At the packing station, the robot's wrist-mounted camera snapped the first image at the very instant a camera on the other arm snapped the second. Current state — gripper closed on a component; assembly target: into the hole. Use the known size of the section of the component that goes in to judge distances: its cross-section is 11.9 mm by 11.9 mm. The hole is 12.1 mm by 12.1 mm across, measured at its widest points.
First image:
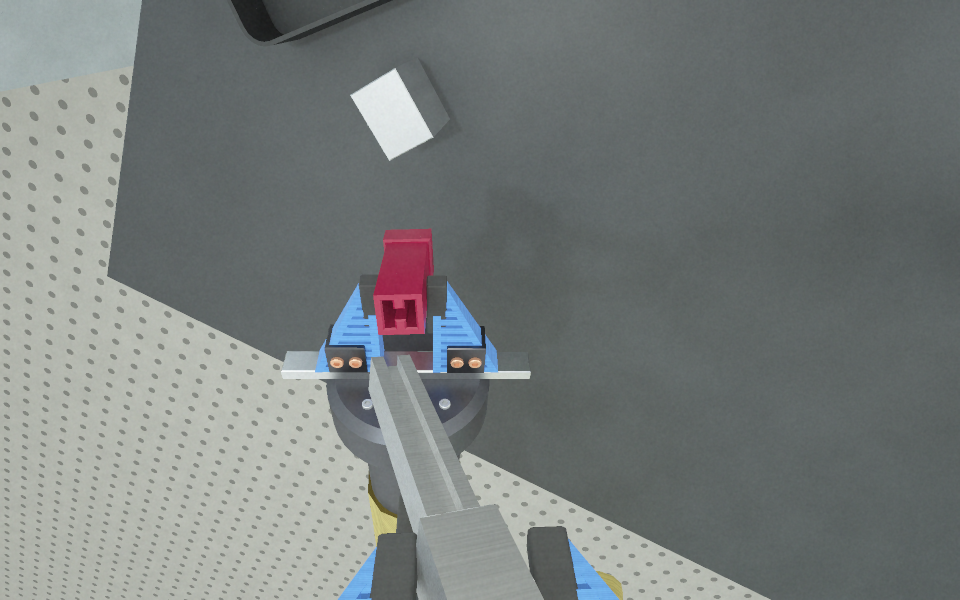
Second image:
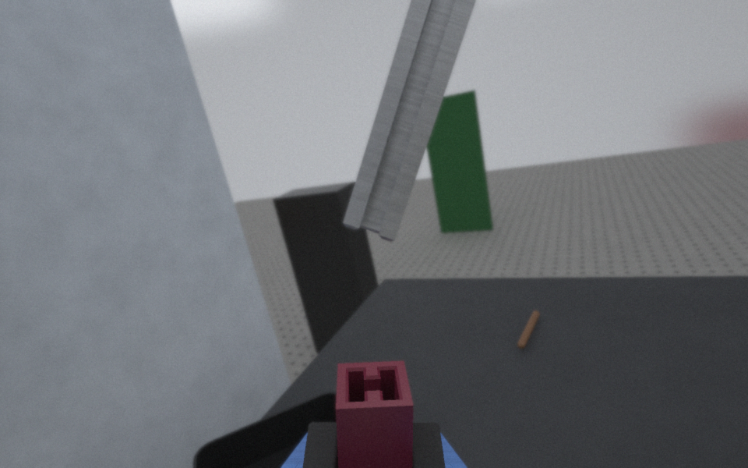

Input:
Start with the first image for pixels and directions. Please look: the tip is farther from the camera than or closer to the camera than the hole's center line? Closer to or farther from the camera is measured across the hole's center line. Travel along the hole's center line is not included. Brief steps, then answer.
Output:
The first image: tip at [388, 370], hole at [399, 315]
The second image: tip at [371, 229], hole at [372, 382]
Let g be the gap along the axis, d the offset away from the first image's camera, and s the offset to the right in the first image
s ≈ -0.6 mm
In the first image it looks 17.6 mm out along the axis: 0.54 g + 0.84 d = 17.6
In the second image it looks 33.1 mm out along the axis: 0.81 g - 0.58 d - 0.11 s = 33.1
Solving: g = 38.2 mm, d = -3.6 mm
So: closer
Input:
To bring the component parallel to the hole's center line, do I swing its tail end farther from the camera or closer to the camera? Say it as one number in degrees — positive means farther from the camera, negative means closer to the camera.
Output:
7
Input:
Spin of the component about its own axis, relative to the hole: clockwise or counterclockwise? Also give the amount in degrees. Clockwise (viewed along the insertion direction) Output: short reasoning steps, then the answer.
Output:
Across its tip, its midline runs from [371, 372] to [404, 369]
Matched to the hole, that would run from [371, 374] to [404, 367]
So it's rolled about 10° clockwise
So: clockwise, 10°
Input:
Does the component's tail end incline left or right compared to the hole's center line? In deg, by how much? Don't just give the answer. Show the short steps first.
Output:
Tip at [388, 370]
50 mm back along its center line: [434, 489]
If it were straight, that would be at [365, 507]
The difference has a component of 64.9 px right
At about 4.33 px/mm, that's 64.9 / 4.33 = 15.0 mm
Its tail end leans asin(15.0 / 50) = 17° that way, so its tip points left
So: right, 17°
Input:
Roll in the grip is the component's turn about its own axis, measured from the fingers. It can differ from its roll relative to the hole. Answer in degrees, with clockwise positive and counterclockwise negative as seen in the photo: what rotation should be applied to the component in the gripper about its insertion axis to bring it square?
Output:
-10°
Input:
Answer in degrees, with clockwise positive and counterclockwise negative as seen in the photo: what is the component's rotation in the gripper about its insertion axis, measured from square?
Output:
+10°
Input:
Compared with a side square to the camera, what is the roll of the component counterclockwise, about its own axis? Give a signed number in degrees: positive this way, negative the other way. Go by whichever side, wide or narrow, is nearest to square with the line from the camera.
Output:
-22
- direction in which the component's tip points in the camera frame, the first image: [-0.35, -0.44, 0.82]
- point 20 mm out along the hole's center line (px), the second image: [371, 309]
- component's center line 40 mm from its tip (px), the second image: [428, 51]
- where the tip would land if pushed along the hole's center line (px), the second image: [373, 373]
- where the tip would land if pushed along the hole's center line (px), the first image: [399, 306]
